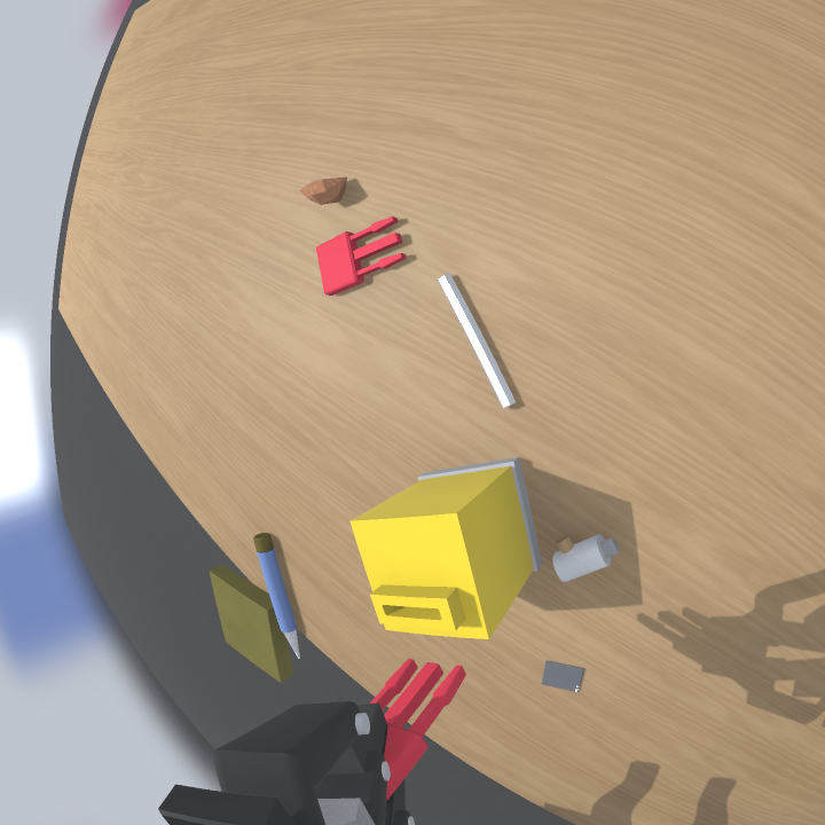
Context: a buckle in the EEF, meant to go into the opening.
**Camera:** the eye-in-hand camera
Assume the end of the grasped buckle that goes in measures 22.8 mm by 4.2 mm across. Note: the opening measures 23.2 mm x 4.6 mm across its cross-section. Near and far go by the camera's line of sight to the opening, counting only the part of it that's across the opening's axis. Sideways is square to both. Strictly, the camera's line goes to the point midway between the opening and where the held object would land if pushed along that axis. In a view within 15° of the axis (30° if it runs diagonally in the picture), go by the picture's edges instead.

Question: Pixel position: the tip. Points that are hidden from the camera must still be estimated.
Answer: (436, 666)
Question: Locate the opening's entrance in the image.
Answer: (410, 612)
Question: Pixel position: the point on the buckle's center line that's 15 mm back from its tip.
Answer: (408, 701)
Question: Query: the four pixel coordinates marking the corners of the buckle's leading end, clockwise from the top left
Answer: (407, 658), (461, 665), (466, 675), (413, 667)
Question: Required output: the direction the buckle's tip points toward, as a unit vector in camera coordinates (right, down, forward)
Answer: [0.54, -0.31, 0.78]
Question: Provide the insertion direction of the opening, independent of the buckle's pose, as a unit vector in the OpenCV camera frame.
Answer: [0.53, -0.16, 0.84]
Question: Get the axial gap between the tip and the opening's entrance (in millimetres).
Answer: 13.6
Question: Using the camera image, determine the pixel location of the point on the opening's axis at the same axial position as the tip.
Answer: (387, 634)
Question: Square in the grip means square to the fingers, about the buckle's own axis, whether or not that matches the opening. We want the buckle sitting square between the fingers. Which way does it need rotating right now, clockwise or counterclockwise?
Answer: It needs rotating clockwise, by 4°.
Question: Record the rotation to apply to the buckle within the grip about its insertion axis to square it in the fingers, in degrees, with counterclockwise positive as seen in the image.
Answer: -4°
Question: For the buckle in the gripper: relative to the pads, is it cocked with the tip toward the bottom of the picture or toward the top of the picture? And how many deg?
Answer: 10° up
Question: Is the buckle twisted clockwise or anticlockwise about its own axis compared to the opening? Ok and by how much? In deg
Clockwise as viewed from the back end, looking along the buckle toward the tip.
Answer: 4° anticlockwise
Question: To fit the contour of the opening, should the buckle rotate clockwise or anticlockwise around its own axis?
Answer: clockwise
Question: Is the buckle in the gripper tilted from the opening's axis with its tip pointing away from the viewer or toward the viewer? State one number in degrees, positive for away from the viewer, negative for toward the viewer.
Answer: -8
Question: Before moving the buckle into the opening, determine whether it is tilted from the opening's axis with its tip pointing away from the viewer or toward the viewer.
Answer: toward
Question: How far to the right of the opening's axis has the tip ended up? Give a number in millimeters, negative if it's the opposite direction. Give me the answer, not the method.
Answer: 17.8
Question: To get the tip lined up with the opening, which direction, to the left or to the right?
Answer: left
